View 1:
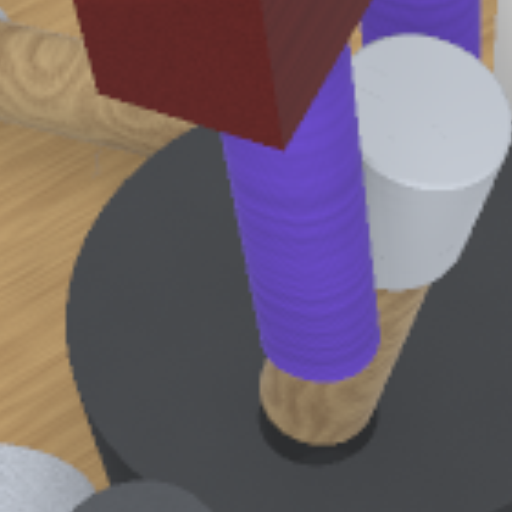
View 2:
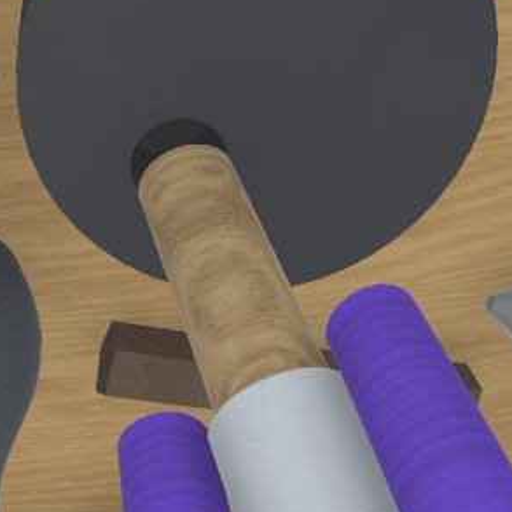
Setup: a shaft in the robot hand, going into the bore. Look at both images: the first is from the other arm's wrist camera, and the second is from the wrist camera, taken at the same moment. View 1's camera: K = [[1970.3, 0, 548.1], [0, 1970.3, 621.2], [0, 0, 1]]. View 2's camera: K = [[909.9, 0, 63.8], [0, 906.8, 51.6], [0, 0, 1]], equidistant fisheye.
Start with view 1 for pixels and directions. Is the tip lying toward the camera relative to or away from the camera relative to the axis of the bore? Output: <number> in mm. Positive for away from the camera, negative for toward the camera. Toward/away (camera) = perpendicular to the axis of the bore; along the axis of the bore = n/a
0
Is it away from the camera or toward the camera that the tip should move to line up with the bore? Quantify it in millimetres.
0 mm
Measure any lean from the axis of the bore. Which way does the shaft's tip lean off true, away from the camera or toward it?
Away
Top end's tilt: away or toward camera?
toward
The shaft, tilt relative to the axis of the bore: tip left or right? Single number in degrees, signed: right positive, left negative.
-14
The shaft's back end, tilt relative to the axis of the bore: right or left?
Right
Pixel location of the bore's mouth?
(318, 415)
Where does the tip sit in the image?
(315, 398)
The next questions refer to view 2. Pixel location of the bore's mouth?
(180, 164)
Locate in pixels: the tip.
(183, 174)
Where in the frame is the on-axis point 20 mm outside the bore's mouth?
(197, 220)
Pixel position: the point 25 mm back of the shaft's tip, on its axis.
(226, 280)
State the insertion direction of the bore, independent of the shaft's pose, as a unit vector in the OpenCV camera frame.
[-0.02, -0.33, 0.94]
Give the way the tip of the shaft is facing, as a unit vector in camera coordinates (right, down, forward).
[-0.17, -0.54, 0.82]
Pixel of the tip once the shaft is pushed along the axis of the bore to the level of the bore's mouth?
(179, 164)
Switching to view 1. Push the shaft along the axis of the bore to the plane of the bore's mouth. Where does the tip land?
(317, 414)
